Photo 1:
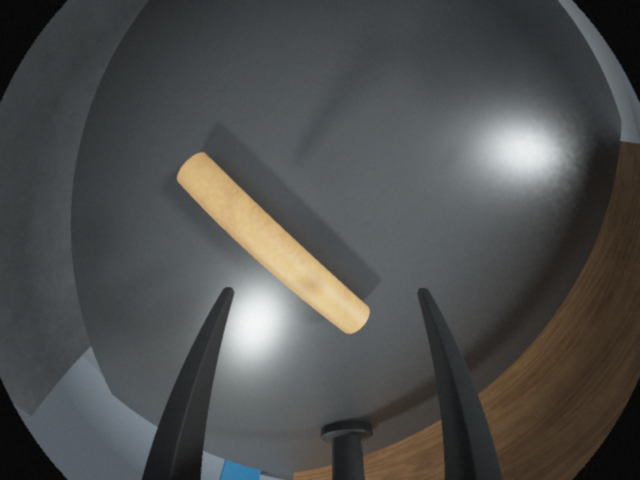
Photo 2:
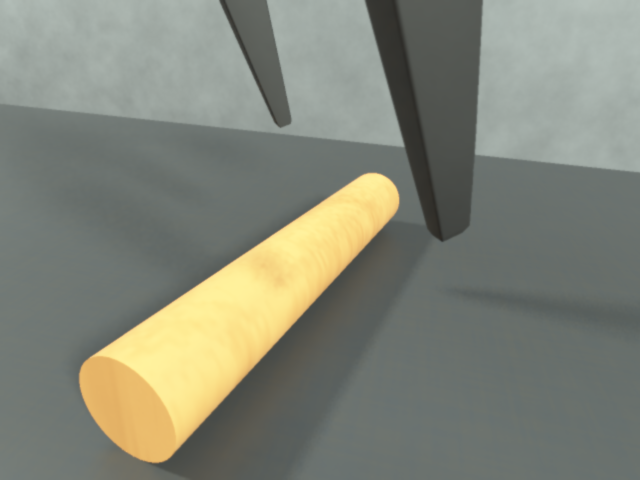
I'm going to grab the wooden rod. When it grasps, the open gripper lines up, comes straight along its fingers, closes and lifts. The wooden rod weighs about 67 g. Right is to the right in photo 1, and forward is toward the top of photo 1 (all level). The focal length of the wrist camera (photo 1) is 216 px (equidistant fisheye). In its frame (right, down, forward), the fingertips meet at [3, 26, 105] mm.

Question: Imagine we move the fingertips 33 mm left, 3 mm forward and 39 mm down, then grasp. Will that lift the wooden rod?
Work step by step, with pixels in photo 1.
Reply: Open fingertips: [213, 254] and [350, 256]
Their height above the table: 24 mm
Way in: clear.
The fingers overlap it by 6 mm from their tips.
They meet a corner or a slope.
That's too steep for friction to hold.
Answer: No
